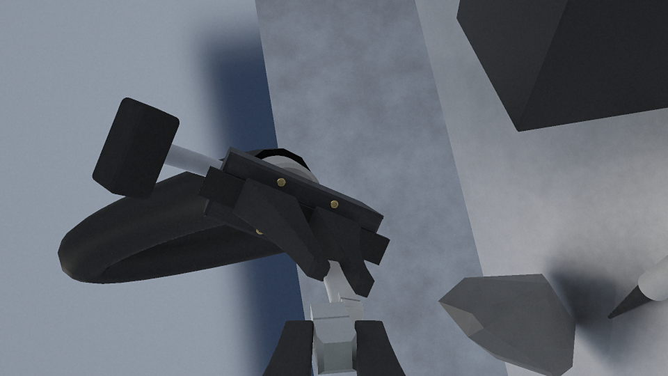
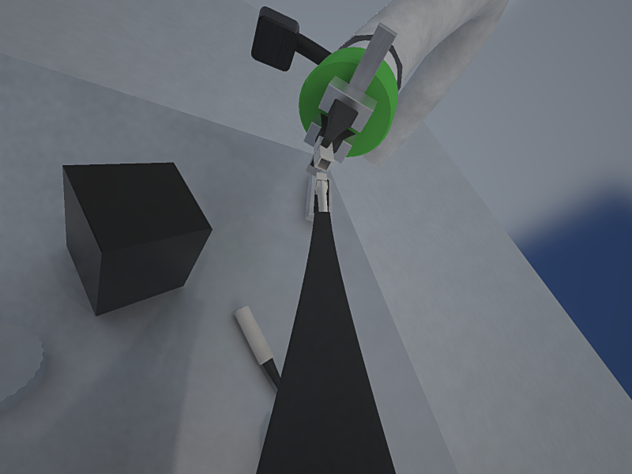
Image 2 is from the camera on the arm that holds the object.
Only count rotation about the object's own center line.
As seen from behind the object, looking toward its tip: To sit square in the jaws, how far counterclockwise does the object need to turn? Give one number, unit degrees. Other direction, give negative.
+12

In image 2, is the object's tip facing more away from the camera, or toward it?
away
